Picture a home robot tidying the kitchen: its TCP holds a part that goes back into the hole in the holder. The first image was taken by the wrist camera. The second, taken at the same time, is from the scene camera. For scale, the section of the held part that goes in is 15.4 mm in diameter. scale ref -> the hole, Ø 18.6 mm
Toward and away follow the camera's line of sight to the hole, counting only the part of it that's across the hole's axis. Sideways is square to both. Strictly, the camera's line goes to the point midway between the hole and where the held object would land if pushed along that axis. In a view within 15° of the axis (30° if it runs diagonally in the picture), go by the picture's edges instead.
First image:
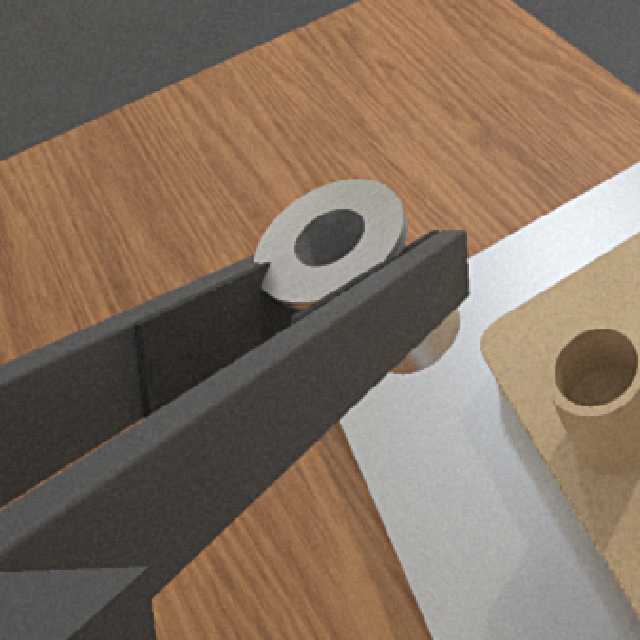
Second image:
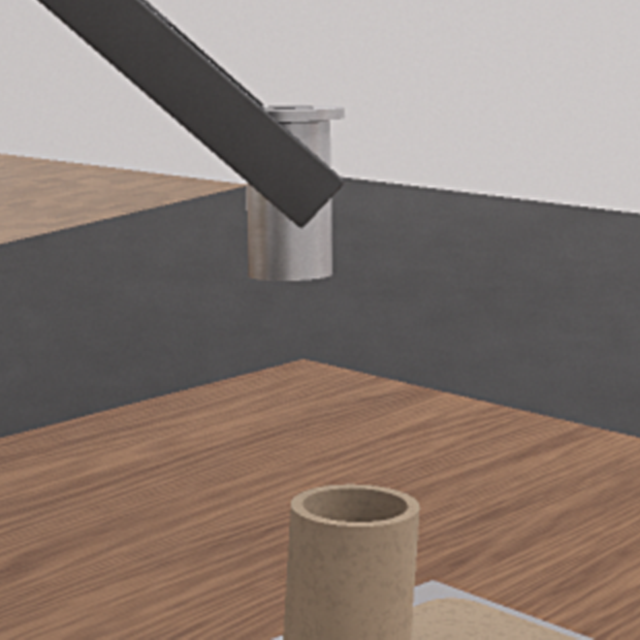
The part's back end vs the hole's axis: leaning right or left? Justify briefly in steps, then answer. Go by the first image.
Tip at (416, 332)
30 mm back along its center line: (333, 241)
If it were straight, that would be at (351, 230)
The difference has a component of 20.3 px left
At about 7.72 px/mm, that's 20.3 / 7.72 = 2.6 mm
Its back end leans asin(2.6 / 30) = 5° that way, so its tip points right
Answer: left

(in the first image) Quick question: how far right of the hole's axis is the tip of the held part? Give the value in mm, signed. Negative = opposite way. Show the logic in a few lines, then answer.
Tip at (416, 332), hole at (596, 365)
Gap along the axis ≈ 36.1 mm
Pushed straight in, it lands at (471, 418)
Its miss has a component of 136.1 px left
Scale that way ≈ 5.0 px/mm
Offset = 136.1 / 5.0 = 27.2 mm
Answer: -27.2

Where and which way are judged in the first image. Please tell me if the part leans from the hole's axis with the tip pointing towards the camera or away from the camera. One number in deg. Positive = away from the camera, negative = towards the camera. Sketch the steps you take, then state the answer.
Tip at (416, 332)
30 mm back along its center line: (333, 241)
If it were straight, that would be at (351, 230)
The difference has a component of 2.9 px towards the camera
At about 4.88 px/mm, that's 2.9 / 4.88 = 0.6 mm
Its back end leans asin(0.6 / 30) = 1° that way, so its tip points away from the camera
Answer: 1
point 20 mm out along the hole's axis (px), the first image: (581, 319)
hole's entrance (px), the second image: (355, 504)
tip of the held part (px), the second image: (290, 274)
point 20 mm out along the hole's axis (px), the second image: (362, 395)
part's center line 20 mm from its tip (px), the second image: (289, 167)
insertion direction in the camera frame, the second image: [-0.08, 0.99, 0.12]
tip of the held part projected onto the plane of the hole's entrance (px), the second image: (279, 462)

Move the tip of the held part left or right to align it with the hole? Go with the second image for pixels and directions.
right

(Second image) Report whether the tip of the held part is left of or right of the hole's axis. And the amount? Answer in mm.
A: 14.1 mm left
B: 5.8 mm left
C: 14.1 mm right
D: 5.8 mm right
A
